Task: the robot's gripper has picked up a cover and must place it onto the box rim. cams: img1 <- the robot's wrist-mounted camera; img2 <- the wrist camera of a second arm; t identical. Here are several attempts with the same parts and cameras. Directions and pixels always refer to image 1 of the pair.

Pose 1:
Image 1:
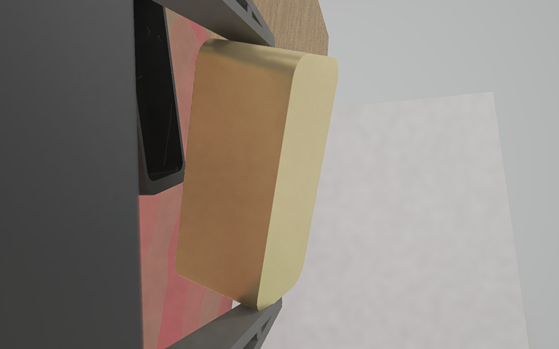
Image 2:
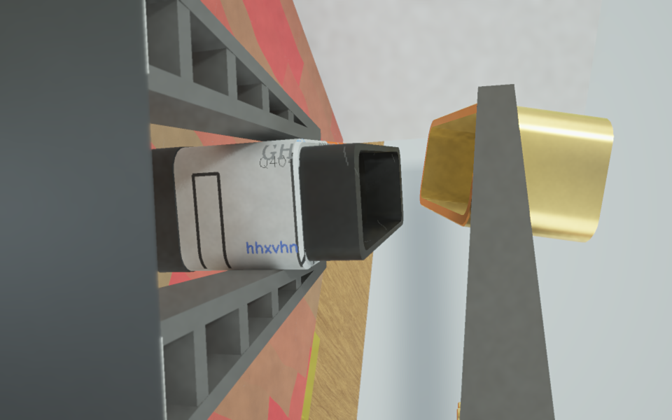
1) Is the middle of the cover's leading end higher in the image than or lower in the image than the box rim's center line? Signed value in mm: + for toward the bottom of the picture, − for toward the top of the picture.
22
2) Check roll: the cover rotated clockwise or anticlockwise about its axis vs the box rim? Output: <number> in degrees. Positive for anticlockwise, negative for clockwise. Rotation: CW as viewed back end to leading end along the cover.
-1
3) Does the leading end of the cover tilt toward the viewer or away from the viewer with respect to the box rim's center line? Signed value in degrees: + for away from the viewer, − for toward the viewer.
11
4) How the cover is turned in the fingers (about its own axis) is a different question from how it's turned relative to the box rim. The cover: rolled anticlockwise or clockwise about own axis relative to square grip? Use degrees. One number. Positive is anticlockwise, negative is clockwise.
9
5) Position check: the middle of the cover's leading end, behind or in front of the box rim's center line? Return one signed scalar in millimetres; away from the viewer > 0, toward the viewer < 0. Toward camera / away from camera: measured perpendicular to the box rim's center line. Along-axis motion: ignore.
6
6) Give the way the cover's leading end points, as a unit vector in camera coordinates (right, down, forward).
[-0.87, -0.26, 0.42]

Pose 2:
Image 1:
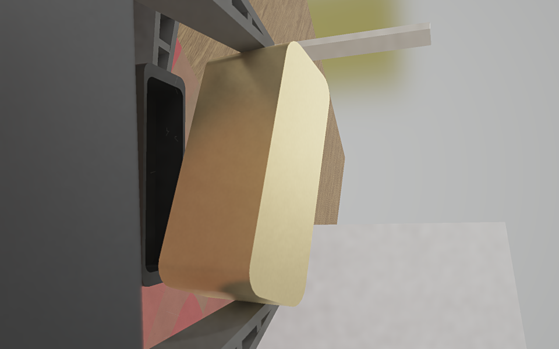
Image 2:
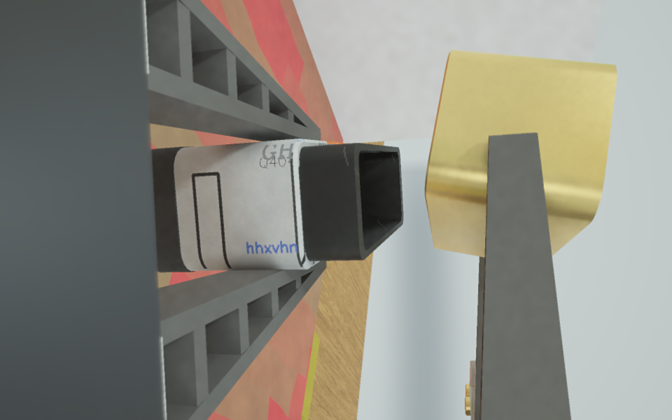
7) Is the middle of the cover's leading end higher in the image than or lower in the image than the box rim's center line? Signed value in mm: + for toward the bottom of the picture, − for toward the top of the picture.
0
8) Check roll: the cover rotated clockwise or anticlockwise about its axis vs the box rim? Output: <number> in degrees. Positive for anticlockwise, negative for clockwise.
-19
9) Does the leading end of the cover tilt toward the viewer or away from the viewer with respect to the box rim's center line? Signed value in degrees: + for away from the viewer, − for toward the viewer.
12
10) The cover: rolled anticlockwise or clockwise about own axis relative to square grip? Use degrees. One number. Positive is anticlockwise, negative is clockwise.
-23
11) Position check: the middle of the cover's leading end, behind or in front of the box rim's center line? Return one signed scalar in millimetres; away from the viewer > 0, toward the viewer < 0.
4
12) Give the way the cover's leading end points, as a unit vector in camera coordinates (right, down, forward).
[-0.86, 0.04, 0.50]

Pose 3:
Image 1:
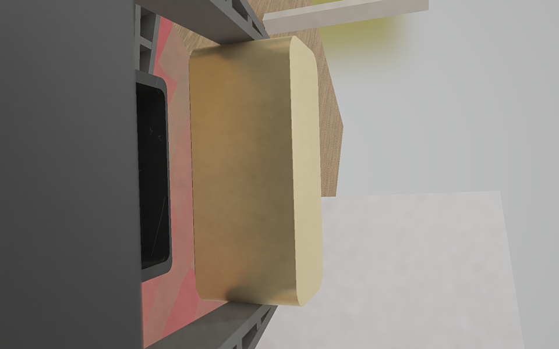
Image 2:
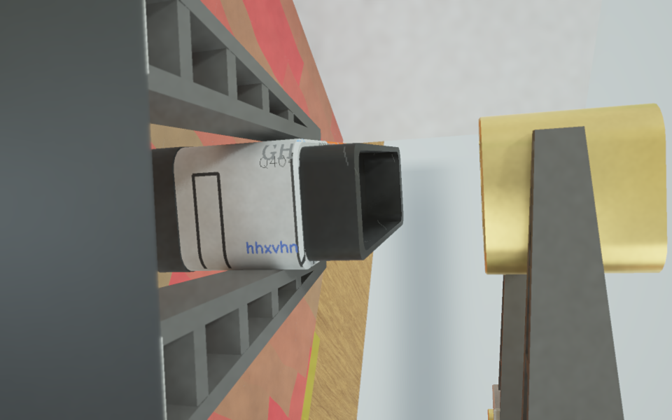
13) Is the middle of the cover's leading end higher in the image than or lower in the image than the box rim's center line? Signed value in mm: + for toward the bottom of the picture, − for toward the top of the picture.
0
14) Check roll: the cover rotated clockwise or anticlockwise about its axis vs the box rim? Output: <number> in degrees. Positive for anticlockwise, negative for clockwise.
0
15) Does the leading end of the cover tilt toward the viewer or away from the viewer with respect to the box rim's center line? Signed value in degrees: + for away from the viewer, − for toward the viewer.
0
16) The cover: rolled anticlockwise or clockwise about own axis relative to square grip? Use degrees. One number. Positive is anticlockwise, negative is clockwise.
0
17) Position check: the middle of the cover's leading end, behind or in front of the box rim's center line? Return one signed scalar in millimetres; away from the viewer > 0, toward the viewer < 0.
0
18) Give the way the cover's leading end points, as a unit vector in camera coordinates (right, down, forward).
[-0.95, 0.03, 0.32]

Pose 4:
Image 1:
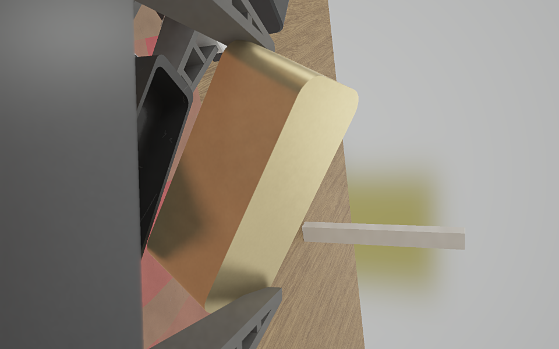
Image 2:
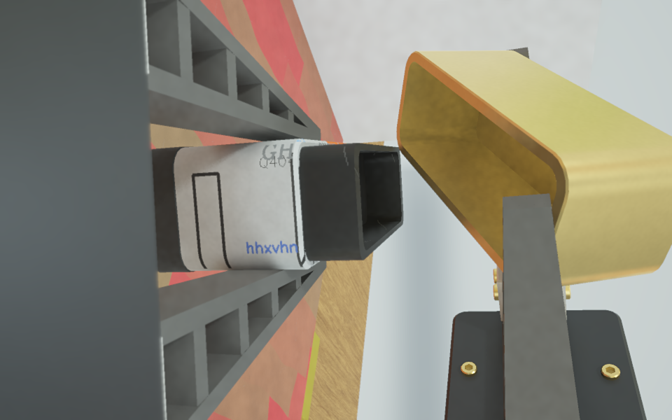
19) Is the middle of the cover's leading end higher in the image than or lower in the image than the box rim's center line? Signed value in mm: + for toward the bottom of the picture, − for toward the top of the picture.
-1
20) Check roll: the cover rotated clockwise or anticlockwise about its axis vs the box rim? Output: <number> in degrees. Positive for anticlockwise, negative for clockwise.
28
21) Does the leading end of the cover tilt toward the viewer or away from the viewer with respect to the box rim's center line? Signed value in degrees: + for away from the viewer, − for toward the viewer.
16
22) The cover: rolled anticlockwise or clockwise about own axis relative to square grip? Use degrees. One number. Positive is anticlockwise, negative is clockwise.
-5
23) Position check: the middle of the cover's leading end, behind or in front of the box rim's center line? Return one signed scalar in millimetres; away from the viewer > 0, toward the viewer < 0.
8
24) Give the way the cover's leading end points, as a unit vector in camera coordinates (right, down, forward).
[-0.70, -0.47, 0.54]
